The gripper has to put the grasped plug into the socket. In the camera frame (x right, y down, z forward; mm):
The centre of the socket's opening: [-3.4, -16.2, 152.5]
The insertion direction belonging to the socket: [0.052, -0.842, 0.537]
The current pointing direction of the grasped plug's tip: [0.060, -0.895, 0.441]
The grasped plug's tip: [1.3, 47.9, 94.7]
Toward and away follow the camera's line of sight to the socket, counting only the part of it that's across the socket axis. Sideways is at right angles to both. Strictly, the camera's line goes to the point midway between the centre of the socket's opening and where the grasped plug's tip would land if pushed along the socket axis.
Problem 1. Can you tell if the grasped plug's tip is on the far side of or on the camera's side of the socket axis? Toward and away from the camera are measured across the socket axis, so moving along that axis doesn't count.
camera's side

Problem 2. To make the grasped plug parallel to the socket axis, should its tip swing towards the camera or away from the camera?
away

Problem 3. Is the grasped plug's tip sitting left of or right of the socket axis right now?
right

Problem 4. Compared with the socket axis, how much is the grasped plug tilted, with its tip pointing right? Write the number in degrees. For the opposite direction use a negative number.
0.3
